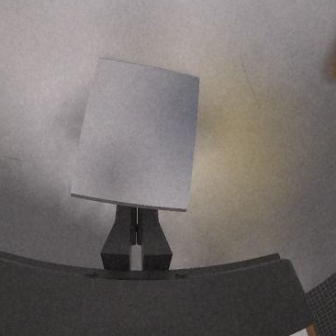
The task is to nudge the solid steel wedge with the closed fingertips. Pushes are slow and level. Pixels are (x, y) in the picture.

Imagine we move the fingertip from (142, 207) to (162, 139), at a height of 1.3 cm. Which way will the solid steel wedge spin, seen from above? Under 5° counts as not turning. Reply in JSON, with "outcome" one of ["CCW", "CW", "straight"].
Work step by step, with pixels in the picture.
In the picture, it goes mostly up.
The center of mass is at (137, 138).
The push's line passes right of the center of mass.
Pushing up, right of the center of mass, turns it counterclockwise.
Answer: {"outcome": "CCW"}
